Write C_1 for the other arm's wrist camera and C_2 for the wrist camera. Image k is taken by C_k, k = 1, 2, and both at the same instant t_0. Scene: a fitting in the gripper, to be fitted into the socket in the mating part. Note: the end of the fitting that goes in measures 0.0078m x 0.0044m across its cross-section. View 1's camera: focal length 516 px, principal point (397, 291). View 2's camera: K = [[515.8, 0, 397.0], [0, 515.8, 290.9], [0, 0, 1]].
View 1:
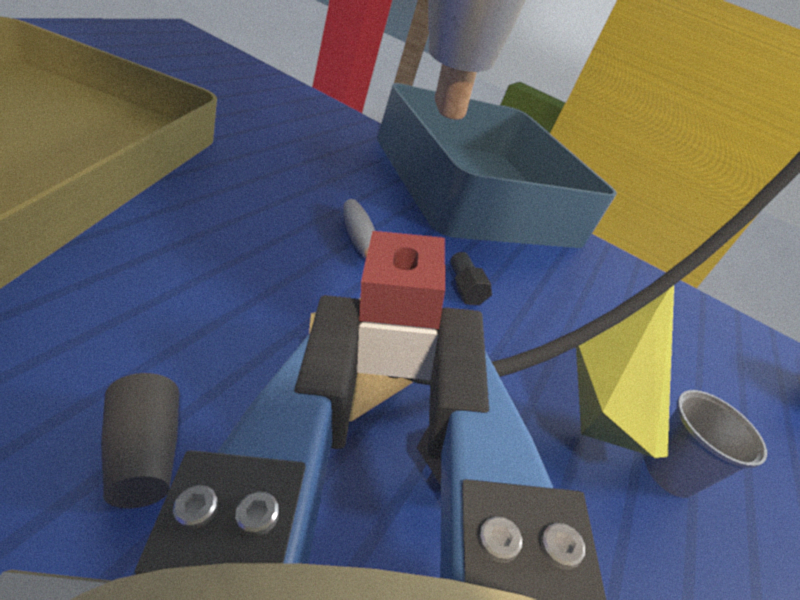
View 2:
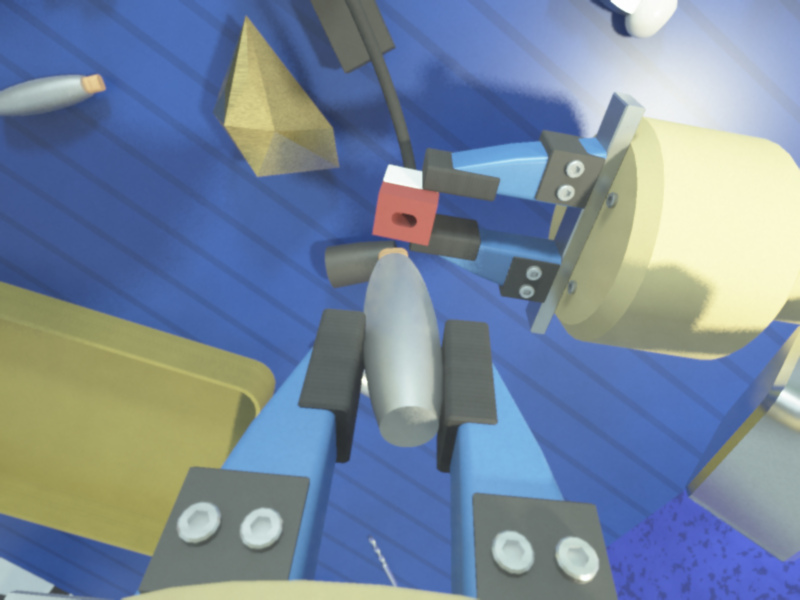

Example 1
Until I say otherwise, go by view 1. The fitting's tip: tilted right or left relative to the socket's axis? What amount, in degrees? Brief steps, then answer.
Tip at (449, 107)
10 mm back along its center line: (464, 43)
If it were straight, that would be at (458, 39)
The difference has a component of 6.4 px right
At about 6.81 px/mm, that's 6.4 / 6.81 = 0.9 mm
Its back end leans asin(0.9 / 10) = 5° that way, so its tip points left
Answer: 5 degrees left

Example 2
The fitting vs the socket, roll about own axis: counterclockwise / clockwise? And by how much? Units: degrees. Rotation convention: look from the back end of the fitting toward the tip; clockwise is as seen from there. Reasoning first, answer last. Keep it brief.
Across its tip, its midline runs from (436, 106) to (462, 108)
Matched to the socket, that would run from (436, 105) to (462, 110)
So it's rolled about 13° counterclockwise
Answer: 13 degrees counterclockwise

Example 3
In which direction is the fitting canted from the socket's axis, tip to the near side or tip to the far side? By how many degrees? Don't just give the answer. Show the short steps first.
If it were straight, the fitting would be seen about 74° from end-on
It's seen about 65° from end-on
Its back end leans 74 - 65 = 9° to the near side, so its tip points to the far side
Answer: 9 degrees to the far side

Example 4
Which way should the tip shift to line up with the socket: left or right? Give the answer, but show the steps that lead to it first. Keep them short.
Tip at (449, 107), socket at (405, 258)
Gap along the axis ≈ 28.7 mm
Pushed straight in, it lands at (429, 259)
Its miss has a component of 23.3 px right
Scale that way ≈ 5.21 px/mm
Offset = 23.3 / 5.21 = 4.5 mm
Answer: left
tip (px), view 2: (393, 255)
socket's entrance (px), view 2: (404, 220)
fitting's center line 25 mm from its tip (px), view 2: (397, 307)
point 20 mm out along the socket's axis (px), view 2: (396, 252)
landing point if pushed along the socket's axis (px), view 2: (404, 207)
